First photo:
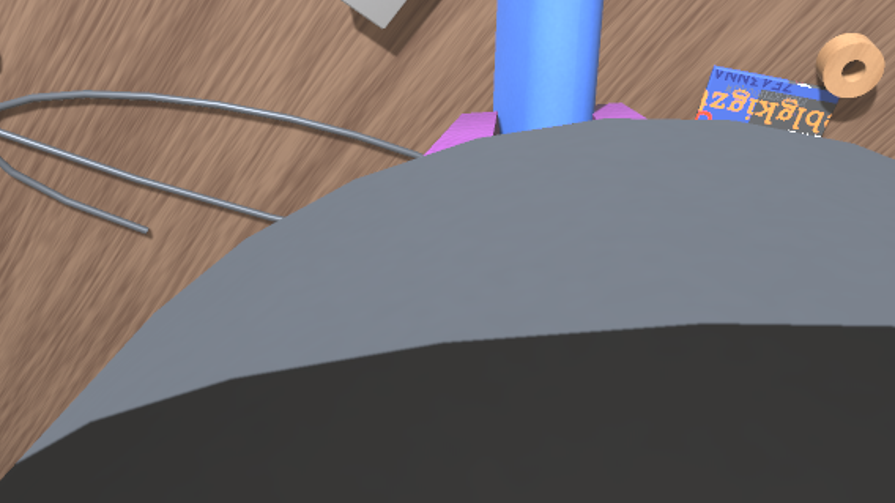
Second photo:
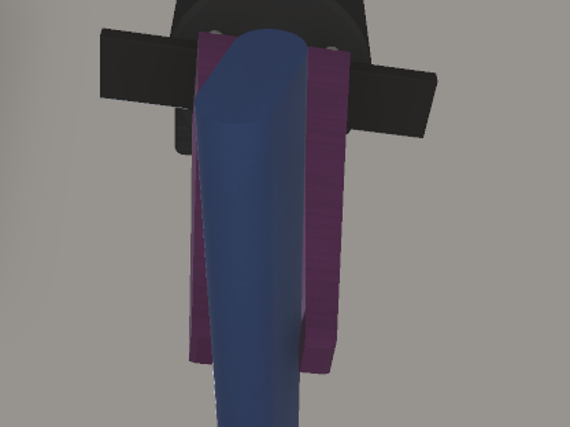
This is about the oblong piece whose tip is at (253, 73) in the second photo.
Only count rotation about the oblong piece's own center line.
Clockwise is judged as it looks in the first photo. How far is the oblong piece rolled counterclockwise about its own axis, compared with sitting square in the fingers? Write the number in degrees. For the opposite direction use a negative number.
18
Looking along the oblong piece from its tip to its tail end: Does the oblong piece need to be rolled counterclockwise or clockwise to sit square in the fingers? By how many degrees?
counterclockwise, 18°
